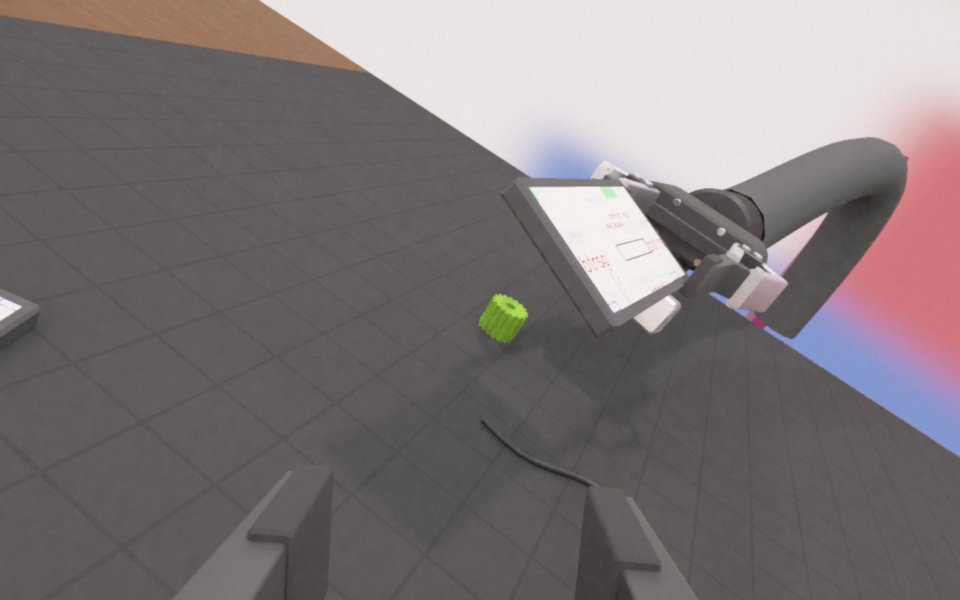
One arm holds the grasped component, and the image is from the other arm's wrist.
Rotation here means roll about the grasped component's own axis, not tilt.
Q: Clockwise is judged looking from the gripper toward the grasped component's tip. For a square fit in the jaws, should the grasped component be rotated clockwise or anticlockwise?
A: Clockwise

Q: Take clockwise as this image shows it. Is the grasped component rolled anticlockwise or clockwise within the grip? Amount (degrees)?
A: 19.9° clockwise

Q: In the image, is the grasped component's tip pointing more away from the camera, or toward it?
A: Toward

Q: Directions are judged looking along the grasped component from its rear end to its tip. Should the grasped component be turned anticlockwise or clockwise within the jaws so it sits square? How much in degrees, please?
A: 19.9° clockwise

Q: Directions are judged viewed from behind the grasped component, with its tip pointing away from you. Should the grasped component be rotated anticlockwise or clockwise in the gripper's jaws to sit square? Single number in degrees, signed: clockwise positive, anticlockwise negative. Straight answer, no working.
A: +19.9
